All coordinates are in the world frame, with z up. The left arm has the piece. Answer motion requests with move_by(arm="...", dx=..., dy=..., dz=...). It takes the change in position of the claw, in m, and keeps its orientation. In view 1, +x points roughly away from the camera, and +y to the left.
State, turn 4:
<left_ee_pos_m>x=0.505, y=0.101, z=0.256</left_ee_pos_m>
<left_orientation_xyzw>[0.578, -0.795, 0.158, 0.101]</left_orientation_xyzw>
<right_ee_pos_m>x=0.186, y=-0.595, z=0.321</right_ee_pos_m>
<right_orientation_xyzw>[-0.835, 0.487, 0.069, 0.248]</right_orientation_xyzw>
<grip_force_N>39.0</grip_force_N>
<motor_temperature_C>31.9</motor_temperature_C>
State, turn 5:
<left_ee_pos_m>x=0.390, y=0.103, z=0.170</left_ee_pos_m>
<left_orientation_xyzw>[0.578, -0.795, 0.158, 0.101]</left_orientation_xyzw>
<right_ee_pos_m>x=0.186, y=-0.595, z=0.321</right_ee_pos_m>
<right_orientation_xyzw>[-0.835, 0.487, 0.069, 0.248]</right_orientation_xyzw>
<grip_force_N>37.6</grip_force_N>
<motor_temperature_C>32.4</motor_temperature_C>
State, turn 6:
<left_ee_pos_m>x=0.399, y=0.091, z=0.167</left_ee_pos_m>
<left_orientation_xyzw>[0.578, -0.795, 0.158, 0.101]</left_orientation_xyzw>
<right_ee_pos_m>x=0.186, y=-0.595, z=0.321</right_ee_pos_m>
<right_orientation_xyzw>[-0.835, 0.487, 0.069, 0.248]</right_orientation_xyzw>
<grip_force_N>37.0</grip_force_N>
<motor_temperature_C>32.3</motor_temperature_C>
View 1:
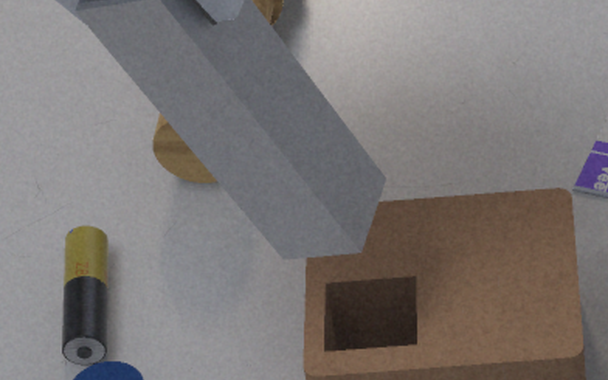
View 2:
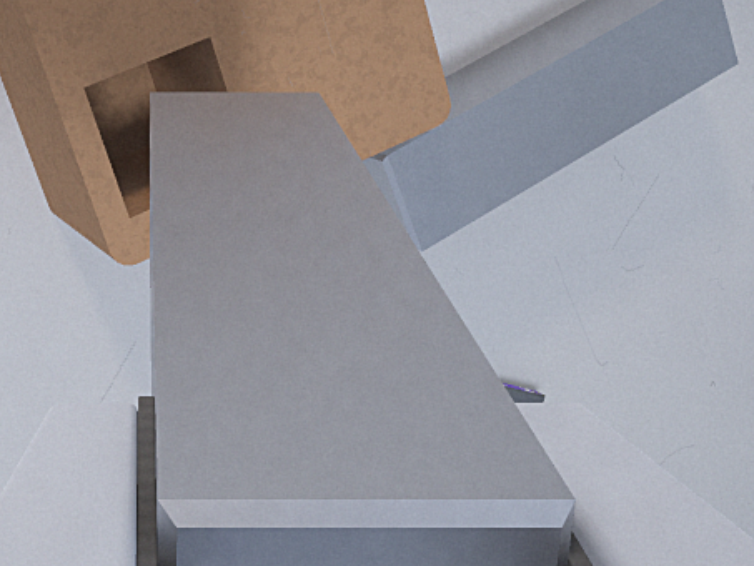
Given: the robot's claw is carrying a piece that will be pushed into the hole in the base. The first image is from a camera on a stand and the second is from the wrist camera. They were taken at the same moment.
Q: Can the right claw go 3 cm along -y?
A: move_by(arm="right", dx=0.000, dy=-0.030, dz=0.000)
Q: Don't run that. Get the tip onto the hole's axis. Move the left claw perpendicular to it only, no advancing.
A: move_by(arm="left", dx=0.000, dy=-0.005, dz=0.000)
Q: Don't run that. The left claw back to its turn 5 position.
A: move_by(arm="left", dx=-0.009, dy=0.012, dz=0.003)
